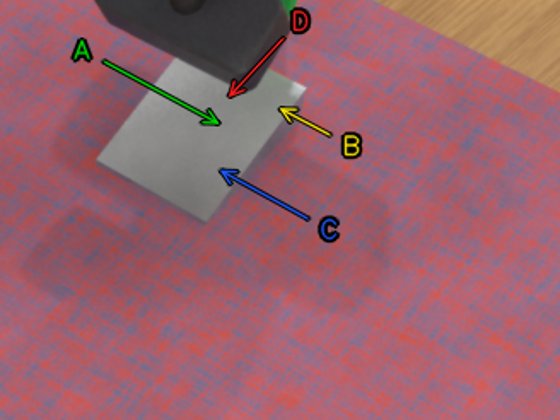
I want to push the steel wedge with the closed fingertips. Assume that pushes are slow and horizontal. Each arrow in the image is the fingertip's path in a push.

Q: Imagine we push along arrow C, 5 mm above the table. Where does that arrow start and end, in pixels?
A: From (307, 218) to (221, 171)

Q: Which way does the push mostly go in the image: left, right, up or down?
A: left

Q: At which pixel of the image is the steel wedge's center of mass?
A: (212, 118)

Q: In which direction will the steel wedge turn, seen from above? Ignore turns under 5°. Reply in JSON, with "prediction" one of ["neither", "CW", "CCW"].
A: {"prediction": "CW"}
